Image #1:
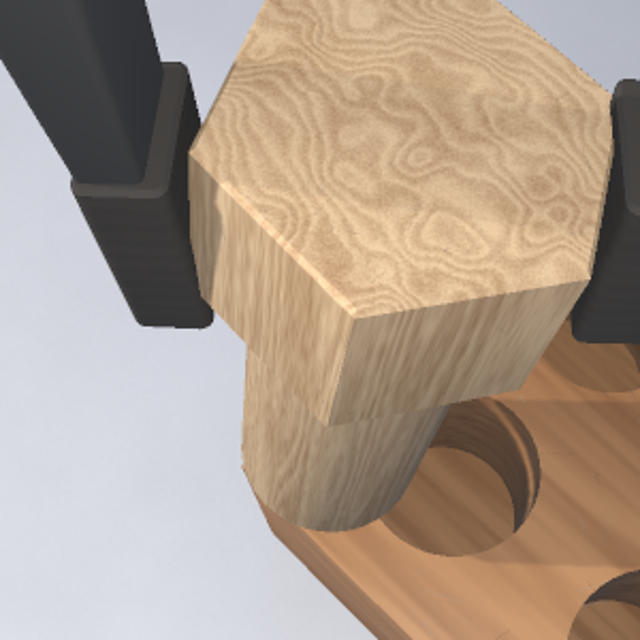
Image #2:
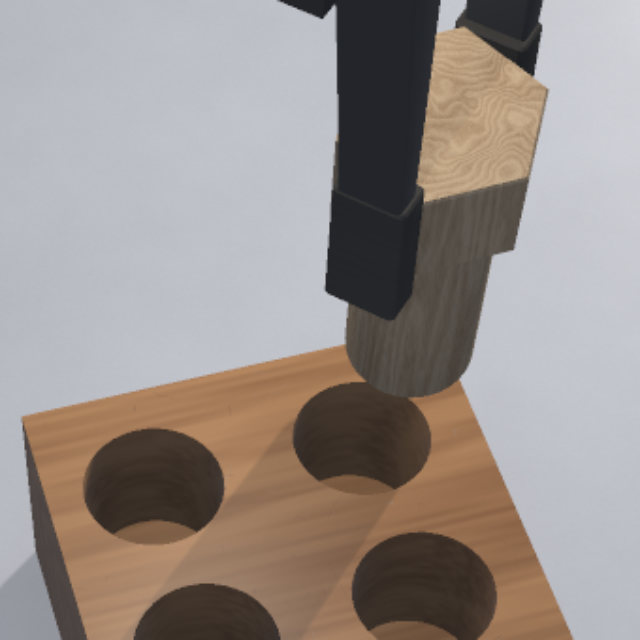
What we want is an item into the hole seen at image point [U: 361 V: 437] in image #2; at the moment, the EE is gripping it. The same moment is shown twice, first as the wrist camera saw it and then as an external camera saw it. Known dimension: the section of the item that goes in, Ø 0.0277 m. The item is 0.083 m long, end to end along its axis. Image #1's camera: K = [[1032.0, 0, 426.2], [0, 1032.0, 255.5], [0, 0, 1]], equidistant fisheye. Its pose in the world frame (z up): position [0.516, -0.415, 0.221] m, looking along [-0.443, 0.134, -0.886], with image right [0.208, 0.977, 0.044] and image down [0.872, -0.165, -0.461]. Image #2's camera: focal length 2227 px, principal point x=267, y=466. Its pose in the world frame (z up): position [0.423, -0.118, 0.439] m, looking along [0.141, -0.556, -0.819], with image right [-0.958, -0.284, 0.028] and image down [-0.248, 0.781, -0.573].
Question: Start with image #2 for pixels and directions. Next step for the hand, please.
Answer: Swing the item's upper end 8.5° away from the camera, pivoting on its tip. Shift the item 7.6 mm left and 18.9 mm towards the camera. Then slide it straight in.
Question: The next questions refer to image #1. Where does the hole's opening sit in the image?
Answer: x=453, y=470
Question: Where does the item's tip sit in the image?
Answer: x=328, y=448
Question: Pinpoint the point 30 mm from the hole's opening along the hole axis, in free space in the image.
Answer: x=467, y=413
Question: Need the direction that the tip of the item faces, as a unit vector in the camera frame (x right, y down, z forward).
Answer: [-0.18, 0.51, 0.84]
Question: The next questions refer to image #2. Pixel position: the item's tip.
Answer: x=409, y=341
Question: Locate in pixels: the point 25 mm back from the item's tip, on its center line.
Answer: x=418, y=280
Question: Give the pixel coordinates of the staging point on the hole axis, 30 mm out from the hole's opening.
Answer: x=371, y=351
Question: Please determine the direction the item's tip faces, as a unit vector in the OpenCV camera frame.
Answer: [-0.02, 0.45, 0.89]
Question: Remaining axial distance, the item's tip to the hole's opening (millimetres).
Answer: 11.0 mm
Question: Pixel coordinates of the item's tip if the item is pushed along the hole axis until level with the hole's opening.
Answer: x=405, y=372
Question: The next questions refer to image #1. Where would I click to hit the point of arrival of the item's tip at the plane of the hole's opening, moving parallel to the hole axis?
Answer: x=331, y=466
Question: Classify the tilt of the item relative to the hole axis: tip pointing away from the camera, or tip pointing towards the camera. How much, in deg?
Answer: 3.8° towards
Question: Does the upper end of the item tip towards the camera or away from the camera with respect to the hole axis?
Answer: Away
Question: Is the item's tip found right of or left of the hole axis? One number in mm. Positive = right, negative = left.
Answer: -20.3
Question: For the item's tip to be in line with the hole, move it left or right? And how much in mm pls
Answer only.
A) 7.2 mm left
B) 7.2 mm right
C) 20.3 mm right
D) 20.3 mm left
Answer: C
